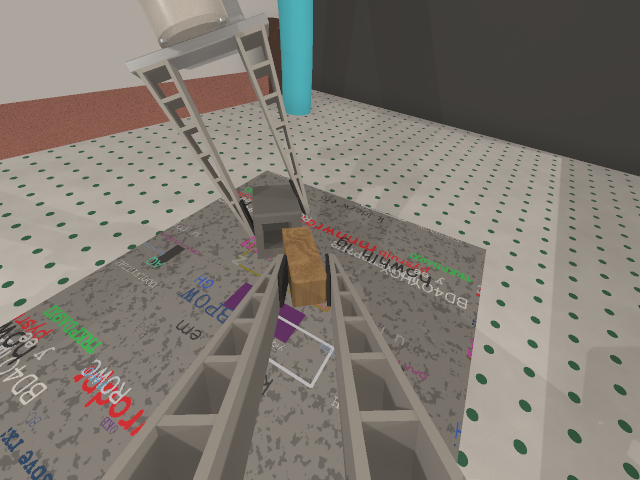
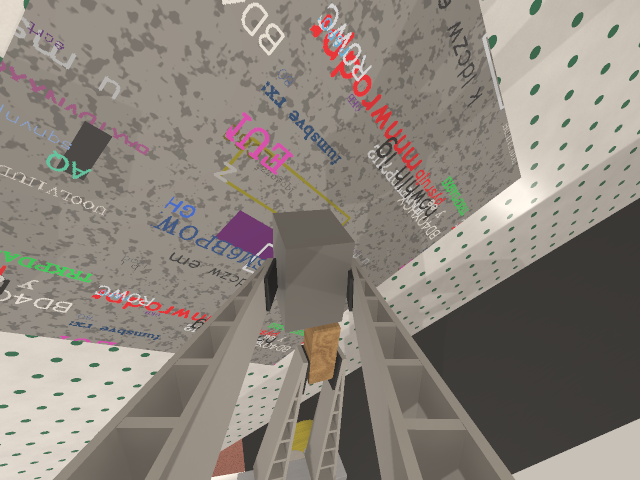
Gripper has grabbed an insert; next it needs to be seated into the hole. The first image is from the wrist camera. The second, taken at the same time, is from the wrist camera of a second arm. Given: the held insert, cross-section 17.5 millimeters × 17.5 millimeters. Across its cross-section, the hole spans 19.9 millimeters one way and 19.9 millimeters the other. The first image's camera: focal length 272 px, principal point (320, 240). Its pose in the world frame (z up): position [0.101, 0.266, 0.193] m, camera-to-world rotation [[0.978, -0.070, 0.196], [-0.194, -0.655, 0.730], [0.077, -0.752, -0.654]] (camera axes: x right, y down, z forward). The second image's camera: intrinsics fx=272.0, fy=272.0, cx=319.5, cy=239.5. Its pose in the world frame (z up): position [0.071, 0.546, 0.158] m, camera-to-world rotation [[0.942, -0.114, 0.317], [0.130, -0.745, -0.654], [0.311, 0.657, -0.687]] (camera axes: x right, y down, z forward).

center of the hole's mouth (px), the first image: (277, 235)
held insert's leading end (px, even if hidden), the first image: (295, 238)
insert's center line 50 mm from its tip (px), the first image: (308, 288)
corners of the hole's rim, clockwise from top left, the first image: (261, 224), (291, 221), (292, 246), (264, 249)
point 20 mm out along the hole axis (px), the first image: (280, 251)
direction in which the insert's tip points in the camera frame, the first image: [-0.20, -0.51, 0.83]
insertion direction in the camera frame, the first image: [-0.20, -0.51, 0.83]
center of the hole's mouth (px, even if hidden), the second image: (304, 307)
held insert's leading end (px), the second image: (322, 318)
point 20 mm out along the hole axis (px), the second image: (303, 330)
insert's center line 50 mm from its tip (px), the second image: (317, 367)
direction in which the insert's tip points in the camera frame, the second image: [0.07, -0.85, -0.52]
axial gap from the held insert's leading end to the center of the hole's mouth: 10.0 mm
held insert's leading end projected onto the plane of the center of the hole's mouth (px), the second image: (324, 307)
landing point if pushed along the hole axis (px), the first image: (294, 231)

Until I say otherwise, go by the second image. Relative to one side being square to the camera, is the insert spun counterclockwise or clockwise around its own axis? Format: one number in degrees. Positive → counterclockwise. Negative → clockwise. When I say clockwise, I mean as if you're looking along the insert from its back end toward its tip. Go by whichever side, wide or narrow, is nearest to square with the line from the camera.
-23

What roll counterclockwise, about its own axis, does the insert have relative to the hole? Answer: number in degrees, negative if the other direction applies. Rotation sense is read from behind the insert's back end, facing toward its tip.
0

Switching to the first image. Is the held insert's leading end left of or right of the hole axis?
right

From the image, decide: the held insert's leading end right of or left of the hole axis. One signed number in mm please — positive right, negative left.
11.4
